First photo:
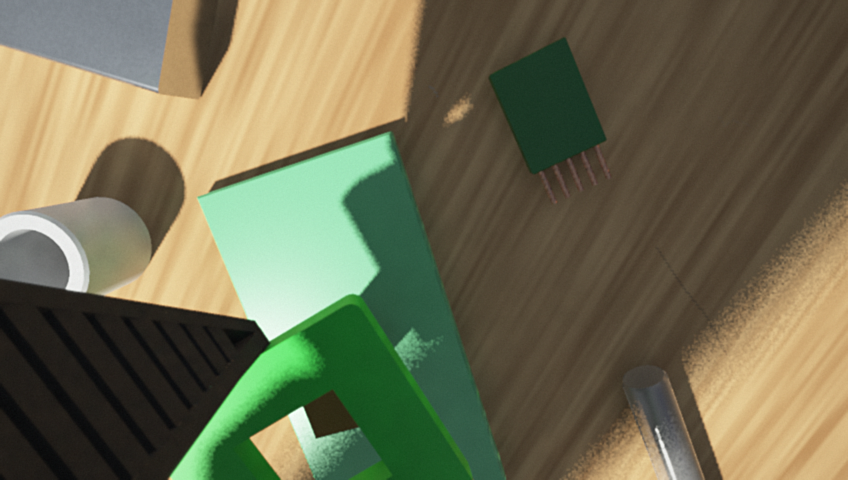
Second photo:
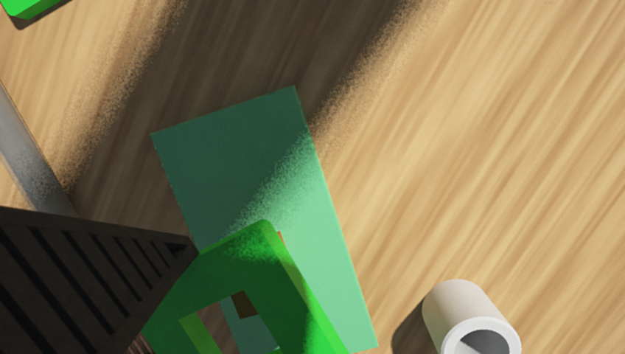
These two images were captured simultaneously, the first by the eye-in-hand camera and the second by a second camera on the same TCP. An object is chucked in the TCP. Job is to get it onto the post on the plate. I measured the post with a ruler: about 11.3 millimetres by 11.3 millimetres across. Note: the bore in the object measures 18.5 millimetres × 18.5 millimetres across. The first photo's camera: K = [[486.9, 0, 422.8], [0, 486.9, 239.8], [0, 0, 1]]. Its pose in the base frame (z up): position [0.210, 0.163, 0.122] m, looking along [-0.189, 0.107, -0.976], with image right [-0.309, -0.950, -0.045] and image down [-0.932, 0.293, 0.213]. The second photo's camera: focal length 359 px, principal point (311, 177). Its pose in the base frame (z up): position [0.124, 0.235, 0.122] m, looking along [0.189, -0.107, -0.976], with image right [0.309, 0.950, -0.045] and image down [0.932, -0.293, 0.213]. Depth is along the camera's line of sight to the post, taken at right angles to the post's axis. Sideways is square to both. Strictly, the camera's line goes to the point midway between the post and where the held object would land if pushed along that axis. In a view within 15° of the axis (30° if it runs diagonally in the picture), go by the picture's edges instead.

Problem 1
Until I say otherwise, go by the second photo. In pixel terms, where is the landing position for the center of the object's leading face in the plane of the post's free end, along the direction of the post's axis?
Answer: (251, 297)
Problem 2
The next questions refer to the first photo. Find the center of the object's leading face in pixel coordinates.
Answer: (318, 441)
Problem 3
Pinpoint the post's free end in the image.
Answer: (332, 407)
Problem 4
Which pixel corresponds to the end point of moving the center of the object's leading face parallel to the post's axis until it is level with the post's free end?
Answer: (333, 405)
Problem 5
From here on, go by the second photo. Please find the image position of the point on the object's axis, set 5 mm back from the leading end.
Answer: (233, 337)
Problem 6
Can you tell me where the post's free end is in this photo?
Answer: (252, 296)
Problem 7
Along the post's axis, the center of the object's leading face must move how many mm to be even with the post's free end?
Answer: 11 mm
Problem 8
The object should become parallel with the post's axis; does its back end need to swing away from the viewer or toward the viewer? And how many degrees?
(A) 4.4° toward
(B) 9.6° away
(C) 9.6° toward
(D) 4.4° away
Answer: A
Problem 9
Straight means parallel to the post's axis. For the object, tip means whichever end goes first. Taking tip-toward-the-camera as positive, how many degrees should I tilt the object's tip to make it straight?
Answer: -4.4 degrees
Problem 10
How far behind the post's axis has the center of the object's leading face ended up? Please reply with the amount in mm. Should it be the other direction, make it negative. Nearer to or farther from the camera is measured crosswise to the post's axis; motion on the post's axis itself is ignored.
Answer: 0
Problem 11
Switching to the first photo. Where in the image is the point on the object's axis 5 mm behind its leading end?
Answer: (315, 459)
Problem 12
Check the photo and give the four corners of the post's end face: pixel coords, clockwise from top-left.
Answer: (295, 390), (349, 374), (368, 424), (315, 439)
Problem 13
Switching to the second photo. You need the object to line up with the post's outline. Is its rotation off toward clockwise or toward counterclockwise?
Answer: It's off toward counterclockwise.
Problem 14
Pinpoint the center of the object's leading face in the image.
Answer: (241, 323)
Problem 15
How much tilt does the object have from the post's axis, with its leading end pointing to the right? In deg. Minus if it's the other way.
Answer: 7.1
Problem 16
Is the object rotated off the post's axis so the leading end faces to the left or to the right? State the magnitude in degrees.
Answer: 7.1° right
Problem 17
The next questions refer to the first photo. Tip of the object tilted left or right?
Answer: Left
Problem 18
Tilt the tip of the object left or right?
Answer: Right
